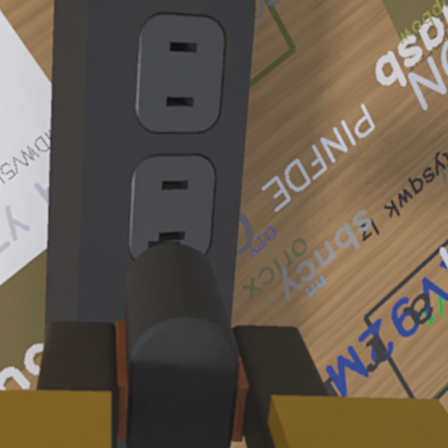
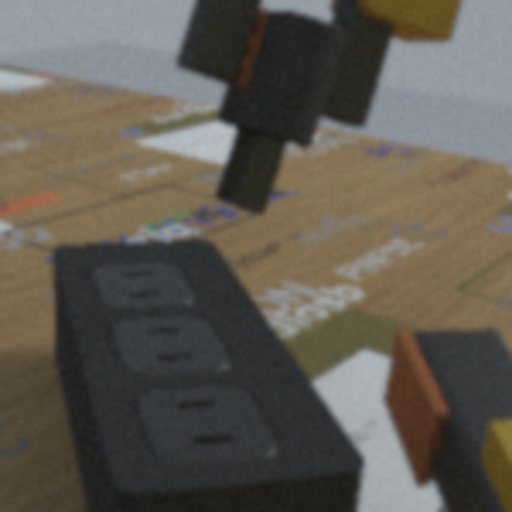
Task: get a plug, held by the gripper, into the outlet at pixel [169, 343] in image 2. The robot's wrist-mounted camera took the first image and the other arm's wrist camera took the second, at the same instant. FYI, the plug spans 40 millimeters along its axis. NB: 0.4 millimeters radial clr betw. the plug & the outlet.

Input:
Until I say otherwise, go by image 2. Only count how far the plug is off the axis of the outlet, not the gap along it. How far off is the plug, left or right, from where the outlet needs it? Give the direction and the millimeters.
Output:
12.9 mm right
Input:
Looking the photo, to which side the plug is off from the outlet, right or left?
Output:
Right
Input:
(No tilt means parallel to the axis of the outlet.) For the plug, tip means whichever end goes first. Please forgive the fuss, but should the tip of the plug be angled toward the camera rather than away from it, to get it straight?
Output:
No
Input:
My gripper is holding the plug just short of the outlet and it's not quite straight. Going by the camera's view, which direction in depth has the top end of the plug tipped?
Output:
Away from the camera
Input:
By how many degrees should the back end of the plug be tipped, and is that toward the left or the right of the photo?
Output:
16.0°, toward the left.
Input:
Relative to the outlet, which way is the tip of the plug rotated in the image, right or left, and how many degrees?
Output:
Left, 16.0 degrees
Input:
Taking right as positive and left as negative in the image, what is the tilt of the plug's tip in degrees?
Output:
-16.0°
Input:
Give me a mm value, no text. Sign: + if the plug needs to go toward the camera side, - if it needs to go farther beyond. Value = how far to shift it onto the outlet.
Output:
8.8
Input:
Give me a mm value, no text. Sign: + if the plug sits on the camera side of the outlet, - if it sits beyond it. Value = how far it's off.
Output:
-8.8
